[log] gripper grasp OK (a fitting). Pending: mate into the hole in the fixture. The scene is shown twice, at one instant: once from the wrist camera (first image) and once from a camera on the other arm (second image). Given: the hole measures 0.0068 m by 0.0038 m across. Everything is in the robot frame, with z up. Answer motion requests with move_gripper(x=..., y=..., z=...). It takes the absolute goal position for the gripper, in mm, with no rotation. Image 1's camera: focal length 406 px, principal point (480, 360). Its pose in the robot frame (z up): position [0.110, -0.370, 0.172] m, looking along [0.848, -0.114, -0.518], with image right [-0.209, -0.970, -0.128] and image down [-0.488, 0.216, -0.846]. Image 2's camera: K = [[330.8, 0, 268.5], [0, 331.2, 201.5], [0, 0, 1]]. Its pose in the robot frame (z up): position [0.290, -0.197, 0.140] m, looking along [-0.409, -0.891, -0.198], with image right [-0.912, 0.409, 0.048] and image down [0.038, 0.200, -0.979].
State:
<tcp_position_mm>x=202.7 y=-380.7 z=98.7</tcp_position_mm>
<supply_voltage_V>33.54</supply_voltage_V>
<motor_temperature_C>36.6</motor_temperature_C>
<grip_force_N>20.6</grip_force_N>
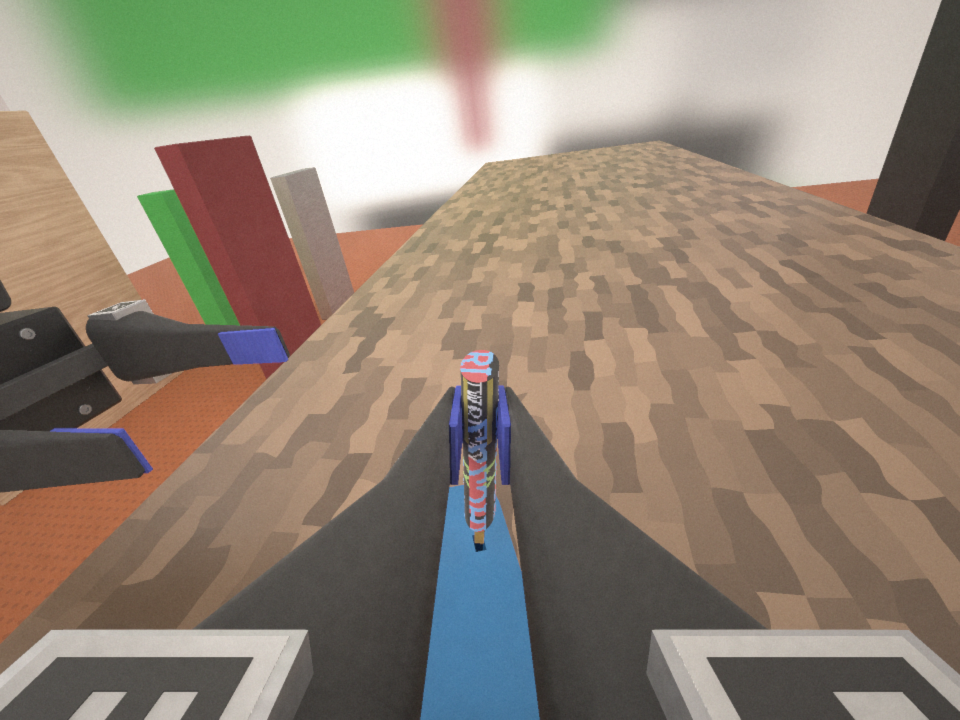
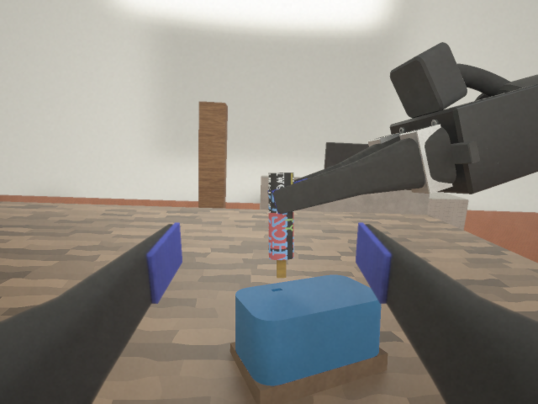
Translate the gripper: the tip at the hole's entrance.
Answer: move_gripper(x=205.8, y=-380.0, z=90.9)
